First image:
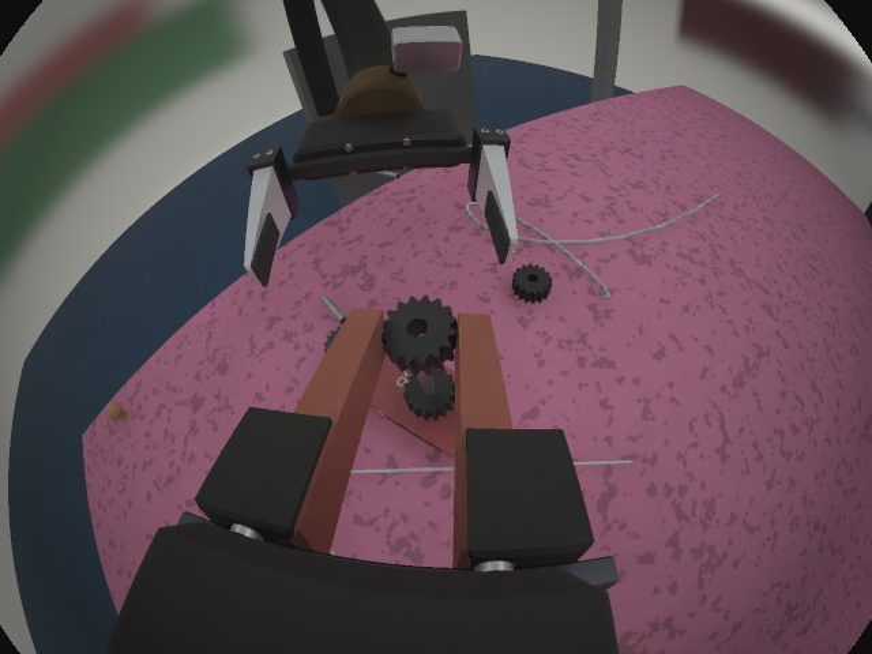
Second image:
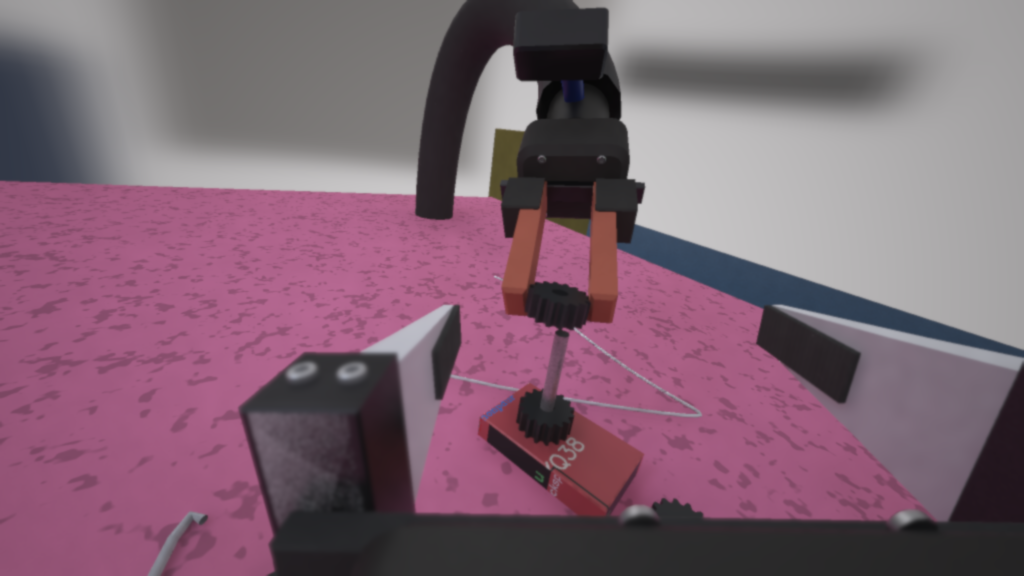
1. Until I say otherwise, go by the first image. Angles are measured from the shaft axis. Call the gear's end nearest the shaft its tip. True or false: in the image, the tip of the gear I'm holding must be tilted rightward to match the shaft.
False
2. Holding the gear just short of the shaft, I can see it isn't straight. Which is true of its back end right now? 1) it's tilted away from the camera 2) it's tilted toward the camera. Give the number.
2
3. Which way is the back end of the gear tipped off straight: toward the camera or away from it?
The back end is tipped toward the camera.
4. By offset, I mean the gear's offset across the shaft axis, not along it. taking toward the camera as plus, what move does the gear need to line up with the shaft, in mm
-3 mm
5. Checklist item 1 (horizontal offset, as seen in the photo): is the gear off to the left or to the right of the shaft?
Right
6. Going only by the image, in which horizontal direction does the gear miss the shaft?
Rightward
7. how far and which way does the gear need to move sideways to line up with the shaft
4 mm left
